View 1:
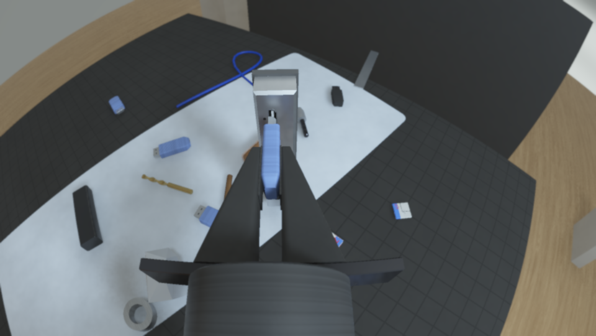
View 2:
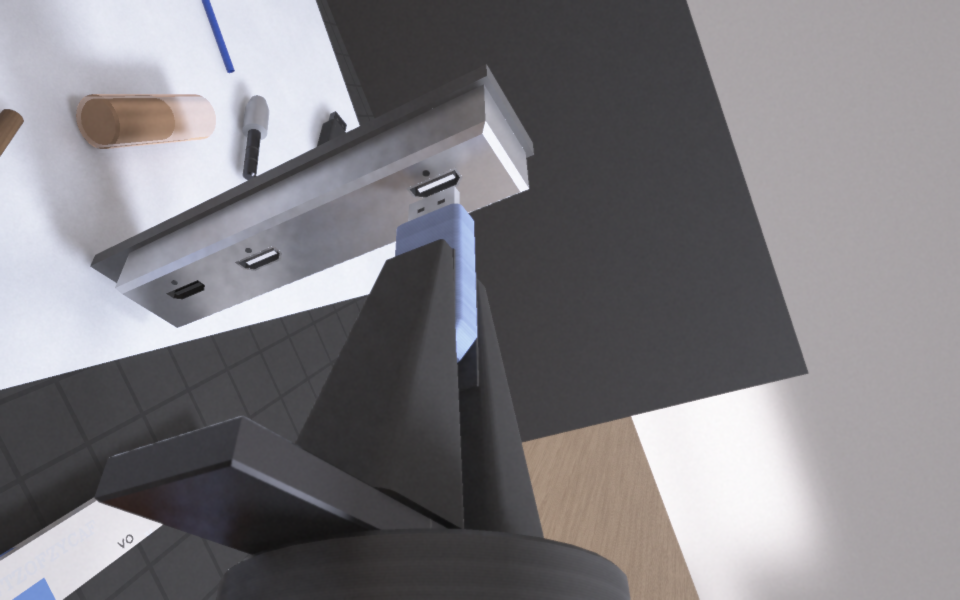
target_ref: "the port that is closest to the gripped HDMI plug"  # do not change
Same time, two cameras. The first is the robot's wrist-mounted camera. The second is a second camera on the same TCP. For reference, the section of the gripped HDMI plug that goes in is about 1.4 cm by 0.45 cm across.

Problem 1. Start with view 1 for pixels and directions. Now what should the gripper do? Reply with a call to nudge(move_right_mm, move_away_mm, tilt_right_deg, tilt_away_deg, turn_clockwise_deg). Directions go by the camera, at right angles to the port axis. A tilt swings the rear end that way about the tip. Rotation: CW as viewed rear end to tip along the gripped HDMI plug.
nudge(0.0, 0.0, 0, 0, 0)
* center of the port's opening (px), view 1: [272, 118]
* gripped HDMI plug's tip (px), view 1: [272, 124]
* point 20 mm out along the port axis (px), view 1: [271, 141]
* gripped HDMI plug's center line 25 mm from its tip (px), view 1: [271, 155]
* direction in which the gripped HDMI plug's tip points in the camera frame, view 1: [-0.03, -0.79, 0.61]
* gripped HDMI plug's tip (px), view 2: [435, 200]
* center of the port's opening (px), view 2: [436, 185]
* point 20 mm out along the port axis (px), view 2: [434, 239]
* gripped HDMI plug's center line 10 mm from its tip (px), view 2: [435, 227]
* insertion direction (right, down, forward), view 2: [-0.02, -0.80, 0.60]
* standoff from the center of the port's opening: 6 mm
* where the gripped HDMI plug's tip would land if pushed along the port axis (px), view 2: [436, 185]
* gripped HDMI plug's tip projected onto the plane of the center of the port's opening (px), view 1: [272, 118]
